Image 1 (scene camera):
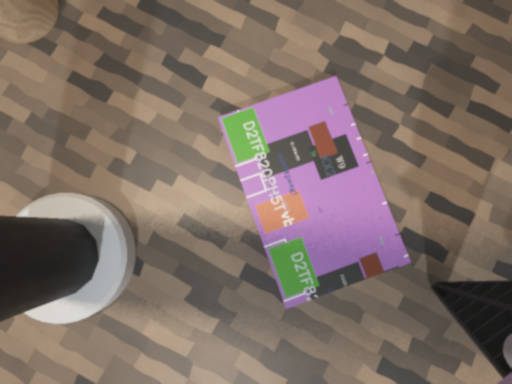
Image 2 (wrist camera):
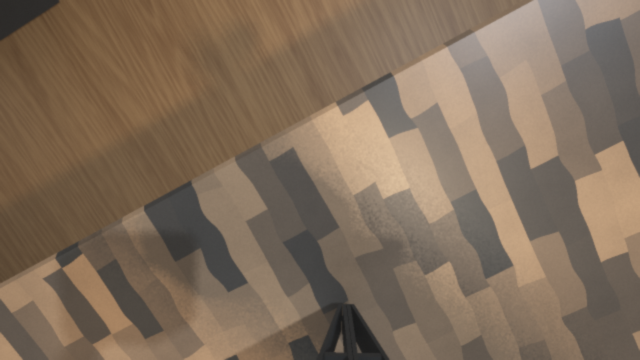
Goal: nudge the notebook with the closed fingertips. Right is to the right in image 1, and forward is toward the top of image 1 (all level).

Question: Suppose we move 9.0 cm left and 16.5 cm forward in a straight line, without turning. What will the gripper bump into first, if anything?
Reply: The notebook
